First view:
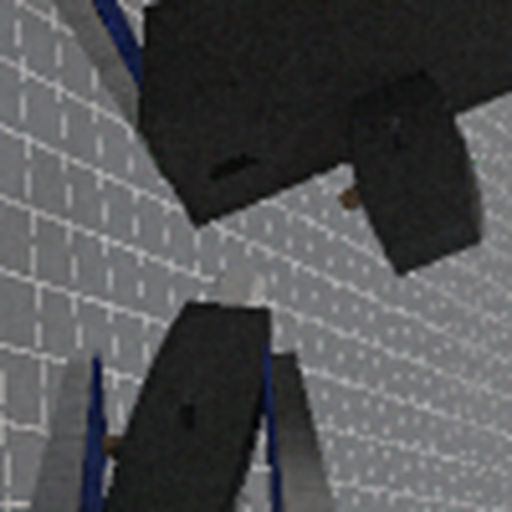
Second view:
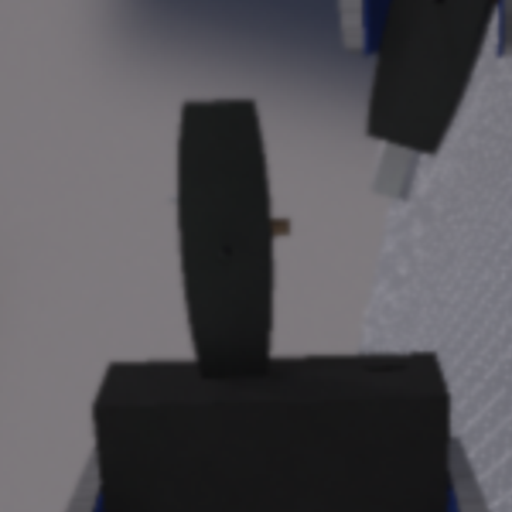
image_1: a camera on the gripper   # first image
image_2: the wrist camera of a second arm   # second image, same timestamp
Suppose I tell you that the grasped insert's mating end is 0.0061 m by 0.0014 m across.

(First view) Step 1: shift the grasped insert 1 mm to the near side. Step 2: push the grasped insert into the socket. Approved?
No. Swing the grasped insert's back end 14.0° right and 11.2° to the near side, pivoting on its tip. Turn it 23.3° counterclockwise, as seen from its back end. Then make that move, and push it straight in.
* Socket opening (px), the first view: (231, 166)
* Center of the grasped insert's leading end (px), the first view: (241, 274)
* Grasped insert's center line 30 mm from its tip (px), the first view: (182, 464)
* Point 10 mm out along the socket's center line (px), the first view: (233, 202)
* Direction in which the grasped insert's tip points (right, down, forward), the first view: [0.23, -0.68, 0.70]
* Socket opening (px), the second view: (385, 368)
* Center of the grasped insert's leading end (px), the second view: (385, 195)
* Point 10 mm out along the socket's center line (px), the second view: (385, 304)
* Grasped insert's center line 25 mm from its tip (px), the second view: (440, 12)
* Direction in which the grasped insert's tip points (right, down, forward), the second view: [-0.26, 0.91, 0.31]
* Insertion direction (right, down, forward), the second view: [0.04, 0.92, 0.40]
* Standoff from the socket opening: 26 mm
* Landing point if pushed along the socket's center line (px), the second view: (385, 365)
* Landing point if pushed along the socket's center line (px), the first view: (235, 175)
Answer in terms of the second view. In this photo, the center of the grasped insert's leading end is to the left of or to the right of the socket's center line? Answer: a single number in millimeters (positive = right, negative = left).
0
